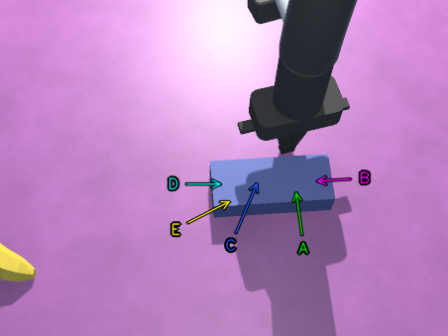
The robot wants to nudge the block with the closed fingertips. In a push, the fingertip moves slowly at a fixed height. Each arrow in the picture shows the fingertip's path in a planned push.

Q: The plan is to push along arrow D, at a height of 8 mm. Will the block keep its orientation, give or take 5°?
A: Yes
